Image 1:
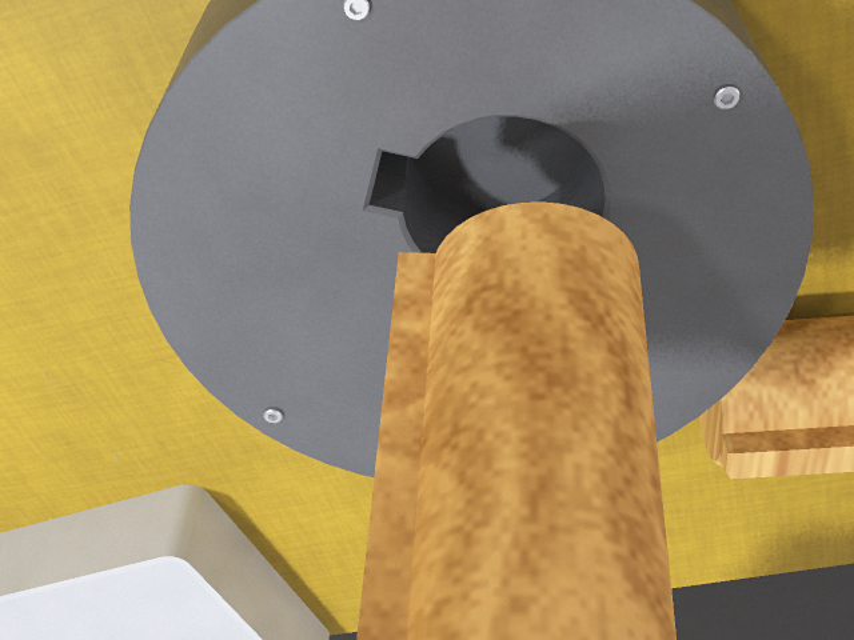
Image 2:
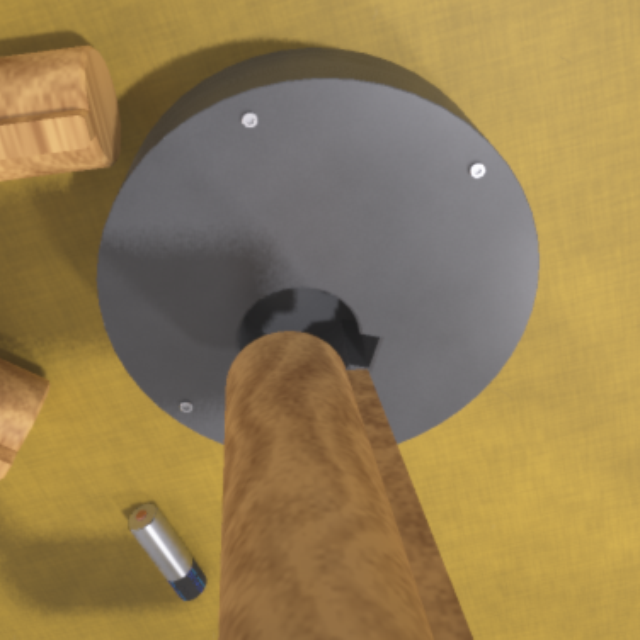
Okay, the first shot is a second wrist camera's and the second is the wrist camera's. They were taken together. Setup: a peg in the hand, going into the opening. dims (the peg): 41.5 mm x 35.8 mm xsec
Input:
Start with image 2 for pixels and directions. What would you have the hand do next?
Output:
Swing the peg's rear end 3 degrees to the left and 10 degrees away from the viewer, pivoting on its tip. Turn it 14 degrees clockwise, as seen from its rear end. Shift the peg 4.6 mm to the right. Then slide it straight in.
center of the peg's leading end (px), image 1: [534, 270]
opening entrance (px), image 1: [503, 209]
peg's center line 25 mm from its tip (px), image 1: [535, 388]
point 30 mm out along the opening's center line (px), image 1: [510, 310]
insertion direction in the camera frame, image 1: [0.02, -0.66, 0.75]
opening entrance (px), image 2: [299, 341]
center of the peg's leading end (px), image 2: [287, 385]
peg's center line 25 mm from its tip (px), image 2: [293, 432]
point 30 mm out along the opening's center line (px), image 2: [304, 404]
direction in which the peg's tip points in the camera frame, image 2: [-0.08, -0.27, 0.96]
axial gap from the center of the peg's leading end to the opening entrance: 20.3 mm
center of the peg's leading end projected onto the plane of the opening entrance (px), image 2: [285, 344]
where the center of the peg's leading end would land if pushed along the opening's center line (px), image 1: [527, 204]
